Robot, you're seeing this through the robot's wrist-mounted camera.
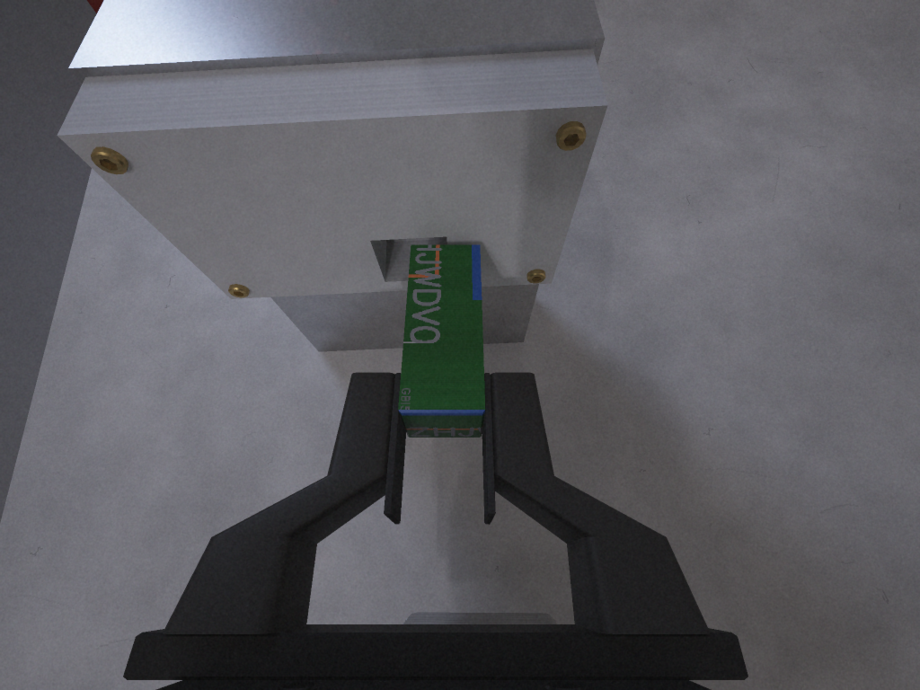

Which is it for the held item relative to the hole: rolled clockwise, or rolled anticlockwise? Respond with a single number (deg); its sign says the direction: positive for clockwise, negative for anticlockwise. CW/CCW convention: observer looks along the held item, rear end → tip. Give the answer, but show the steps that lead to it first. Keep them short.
Across its tip, its midline runs from [416, 266] to [476, 266]
Matched to the hole, that would run from [416, 266] to [476, 265]
So it's rolled about 2° clockwise
=> 2
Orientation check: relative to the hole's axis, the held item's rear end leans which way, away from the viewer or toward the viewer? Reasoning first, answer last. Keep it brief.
If it were straight, the held item would be seen about 56° from end-on
It's seen about 50° from end-on
Its rear end leans 56 - 50 = 6° toward the viewer, so its tip points away from the viewer
=> Toward
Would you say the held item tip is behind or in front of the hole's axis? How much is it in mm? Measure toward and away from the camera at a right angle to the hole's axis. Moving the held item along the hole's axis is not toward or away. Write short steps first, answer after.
Tip at [446, 266], hole at [413, 261]
Gap along the axis ≈ 2.2 mm
Pushed straight in, it lands at [446, 259]
Its miss has a component of 2.1 px toward the viewer
Scale that way ≈ 2.14 px/mm
Offset = 2.1 / 2.14 = 1.0 mm
=> In front, 1.0 mm
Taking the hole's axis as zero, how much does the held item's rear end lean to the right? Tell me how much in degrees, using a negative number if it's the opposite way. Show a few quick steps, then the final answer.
Tip at [446, 266]
30 mm back along its center line: [444, 364]
If it were straight, that would be at [449, 369]
The difference has a component of 5.4 px to the left
At about 4.16 px/mm, that's 5.4 / 4.16 = 1.3 mm
Its rear end leans asin(1.3 / 30) = 2° that way, so its tip points to the right
=> -2
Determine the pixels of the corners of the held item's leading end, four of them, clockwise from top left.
[413, 244], [478, 244], [475, 284], [418, 284]
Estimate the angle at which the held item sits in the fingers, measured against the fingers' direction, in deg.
0°
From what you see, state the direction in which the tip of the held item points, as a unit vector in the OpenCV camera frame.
[0.00, -0.87, 0.49]
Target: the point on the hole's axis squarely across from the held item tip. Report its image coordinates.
[413, 268]
